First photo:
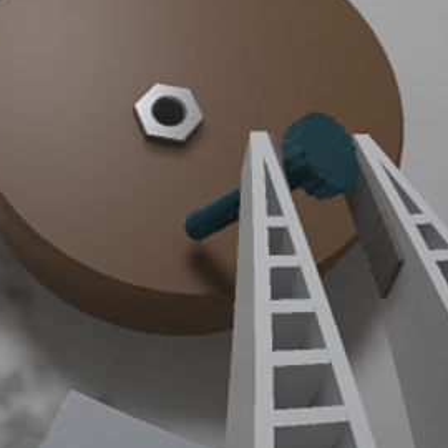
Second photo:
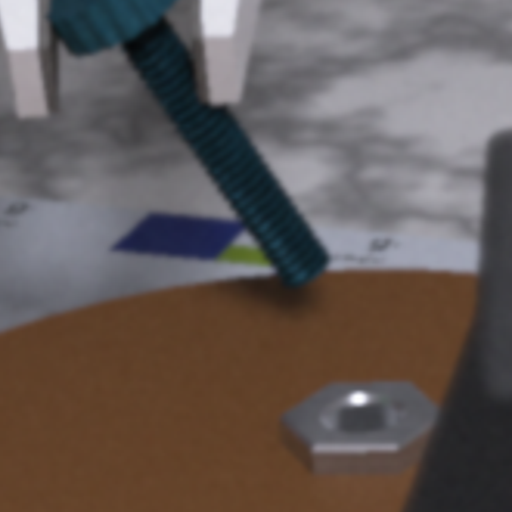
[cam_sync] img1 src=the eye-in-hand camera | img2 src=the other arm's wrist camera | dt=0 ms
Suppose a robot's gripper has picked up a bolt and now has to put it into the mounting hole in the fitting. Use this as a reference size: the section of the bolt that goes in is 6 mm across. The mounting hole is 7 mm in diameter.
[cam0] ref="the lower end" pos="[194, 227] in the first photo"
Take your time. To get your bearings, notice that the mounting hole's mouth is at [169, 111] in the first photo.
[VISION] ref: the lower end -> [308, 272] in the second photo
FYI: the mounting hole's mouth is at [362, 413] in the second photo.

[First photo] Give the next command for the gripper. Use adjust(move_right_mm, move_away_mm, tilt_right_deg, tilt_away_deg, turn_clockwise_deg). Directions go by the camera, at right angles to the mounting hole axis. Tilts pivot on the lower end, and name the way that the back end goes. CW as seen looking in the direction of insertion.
adjust(-12.4, 26.5, -26, -9, 0)

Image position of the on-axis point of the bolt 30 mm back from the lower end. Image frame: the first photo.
[297, 169]

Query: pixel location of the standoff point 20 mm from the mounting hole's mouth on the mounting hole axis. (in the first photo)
[180, 59]

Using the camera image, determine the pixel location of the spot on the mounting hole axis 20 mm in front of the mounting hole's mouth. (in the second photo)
[348, 224]

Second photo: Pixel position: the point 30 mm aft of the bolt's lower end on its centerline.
[149, 43]

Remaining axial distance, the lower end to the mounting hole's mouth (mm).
2 mm

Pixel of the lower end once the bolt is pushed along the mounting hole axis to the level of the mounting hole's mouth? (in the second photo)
[310, 293]

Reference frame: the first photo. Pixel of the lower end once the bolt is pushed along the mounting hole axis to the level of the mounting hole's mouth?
[192, 231]
